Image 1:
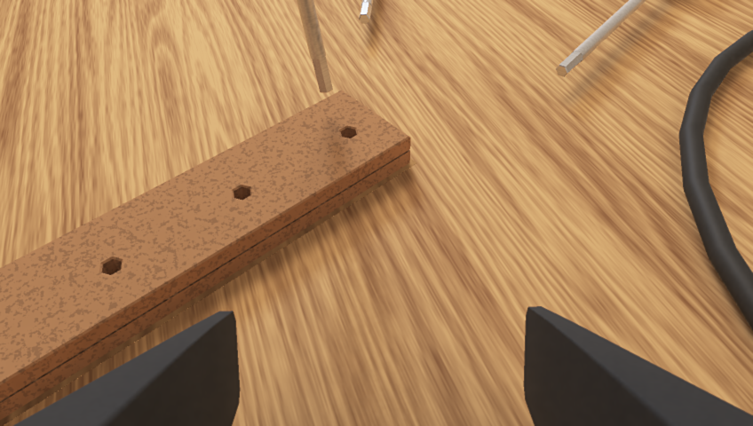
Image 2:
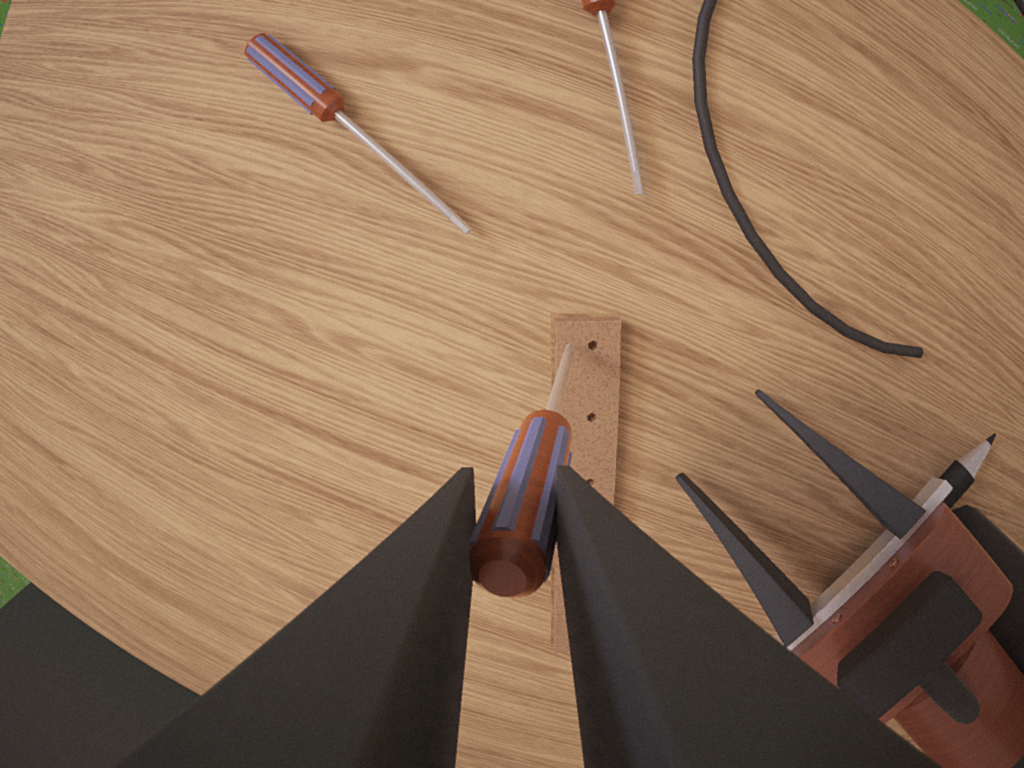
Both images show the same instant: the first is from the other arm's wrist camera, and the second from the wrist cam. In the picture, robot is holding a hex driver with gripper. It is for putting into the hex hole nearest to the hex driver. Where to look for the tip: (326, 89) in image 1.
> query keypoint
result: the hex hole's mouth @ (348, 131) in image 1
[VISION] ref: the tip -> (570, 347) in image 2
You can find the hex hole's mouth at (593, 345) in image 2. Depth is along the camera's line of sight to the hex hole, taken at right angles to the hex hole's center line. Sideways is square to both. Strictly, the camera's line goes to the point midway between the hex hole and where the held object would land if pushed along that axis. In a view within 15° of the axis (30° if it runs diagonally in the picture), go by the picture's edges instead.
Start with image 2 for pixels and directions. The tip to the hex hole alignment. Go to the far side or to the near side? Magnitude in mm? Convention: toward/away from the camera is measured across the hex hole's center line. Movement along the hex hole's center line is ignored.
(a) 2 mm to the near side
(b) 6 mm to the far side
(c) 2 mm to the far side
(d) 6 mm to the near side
b
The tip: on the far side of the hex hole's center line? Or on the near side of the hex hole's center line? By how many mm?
Near side, 6 mm
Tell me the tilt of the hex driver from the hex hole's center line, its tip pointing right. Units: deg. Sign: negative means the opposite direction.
10
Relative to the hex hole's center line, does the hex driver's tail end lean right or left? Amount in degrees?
Left, 10°
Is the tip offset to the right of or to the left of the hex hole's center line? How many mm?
Left, 9 mm
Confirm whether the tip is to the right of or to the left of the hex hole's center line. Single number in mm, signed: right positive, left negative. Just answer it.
-9
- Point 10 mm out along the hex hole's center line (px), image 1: (346, 101)
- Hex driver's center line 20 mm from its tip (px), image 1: (309, 19)
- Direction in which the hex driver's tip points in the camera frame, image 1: [0.16, 0.76, 0.63]
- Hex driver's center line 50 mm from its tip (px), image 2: (558, 388)
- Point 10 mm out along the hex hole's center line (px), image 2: (596, 351)
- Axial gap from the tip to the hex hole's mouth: 7 mm
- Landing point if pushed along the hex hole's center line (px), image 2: (568, 342)
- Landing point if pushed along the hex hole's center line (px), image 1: (328, 111)
